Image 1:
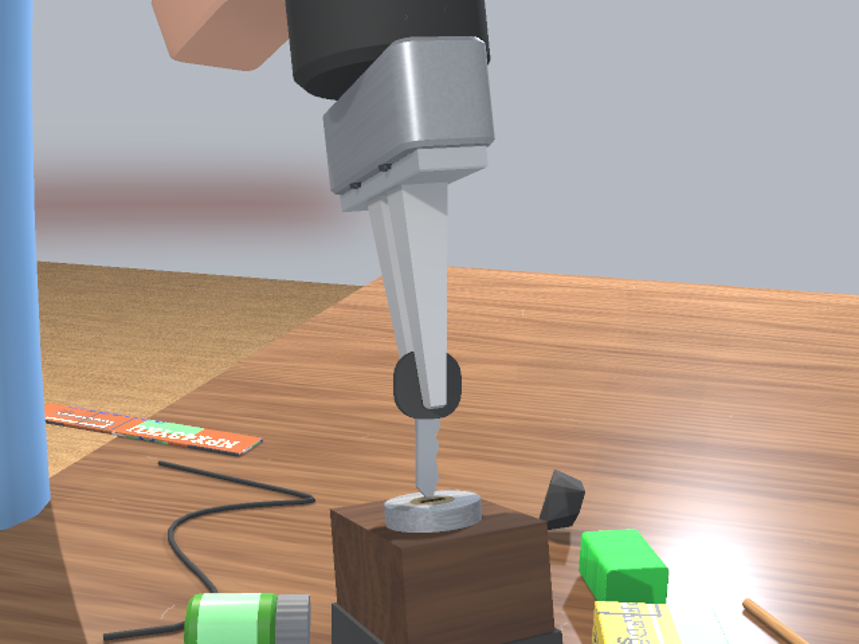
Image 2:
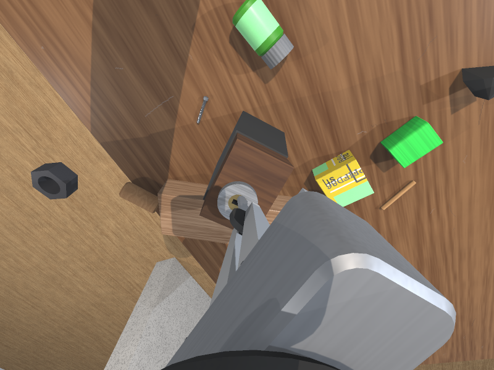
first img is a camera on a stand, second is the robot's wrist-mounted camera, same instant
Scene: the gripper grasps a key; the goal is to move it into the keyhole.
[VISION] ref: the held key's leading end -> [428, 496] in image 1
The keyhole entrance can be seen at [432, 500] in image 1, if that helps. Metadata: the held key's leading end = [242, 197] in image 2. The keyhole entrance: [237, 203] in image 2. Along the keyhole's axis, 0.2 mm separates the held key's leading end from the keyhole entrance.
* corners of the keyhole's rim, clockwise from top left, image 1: [417, 501], [442, 497], [447, 499], [422, 503]
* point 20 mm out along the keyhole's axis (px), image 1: [427, 432]
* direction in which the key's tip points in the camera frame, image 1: [0.01, 1.00, -0.01]
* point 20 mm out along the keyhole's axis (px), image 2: [237, 216]
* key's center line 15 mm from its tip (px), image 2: [244, 207]
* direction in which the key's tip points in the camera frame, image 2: [-0.10, -0.37, 0.92]
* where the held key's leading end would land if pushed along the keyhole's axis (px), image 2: [242, 197]
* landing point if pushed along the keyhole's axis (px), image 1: [428, 497]
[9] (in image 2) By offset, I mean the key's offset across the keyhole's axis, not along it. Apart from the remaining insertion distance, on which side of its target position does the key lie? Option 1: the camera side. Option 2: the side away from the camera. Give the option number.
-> 1
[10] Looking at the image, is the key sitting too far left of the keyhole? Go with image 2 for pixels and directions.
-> No
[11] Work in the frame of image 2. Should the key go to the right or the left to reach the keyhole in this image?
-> The left
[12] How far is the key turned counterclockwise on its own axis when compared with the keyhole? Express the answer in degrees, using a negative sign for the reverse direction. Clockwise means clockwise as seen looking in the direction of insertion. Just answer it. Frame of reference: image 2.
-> -5
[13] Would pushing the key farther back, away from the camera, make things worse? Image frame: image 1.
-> Yes
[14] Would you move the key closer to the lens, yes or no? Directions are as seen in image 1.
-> Yes
